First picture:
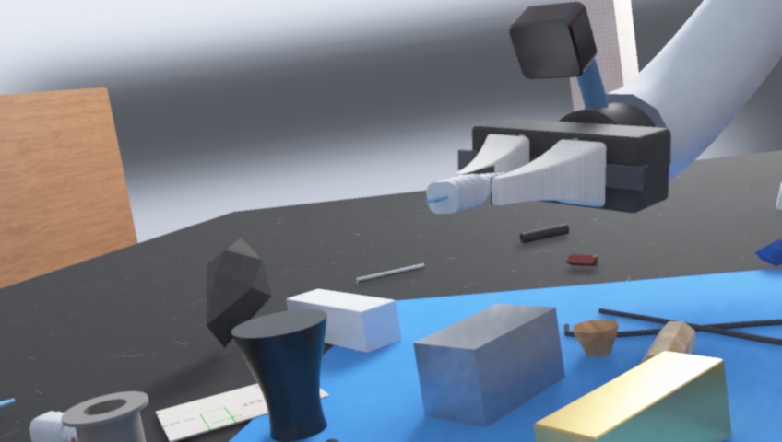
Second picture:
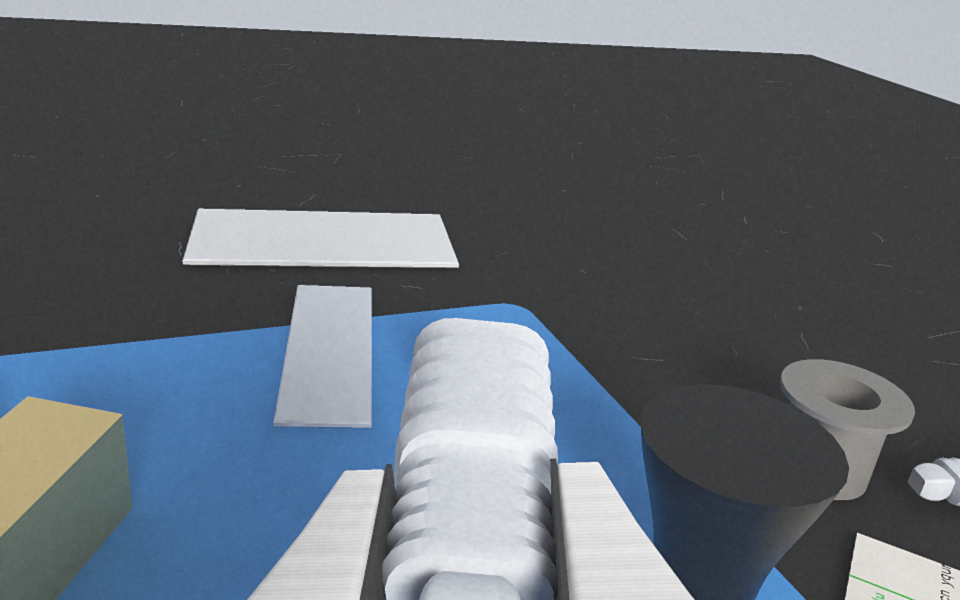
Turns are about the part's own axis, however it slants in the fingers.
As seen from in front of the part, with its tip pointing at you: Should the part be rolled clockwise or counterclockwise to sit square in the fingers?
Clockwise
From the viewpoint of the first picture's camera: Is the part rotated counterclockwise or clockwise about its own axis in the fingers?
Counterclockwise
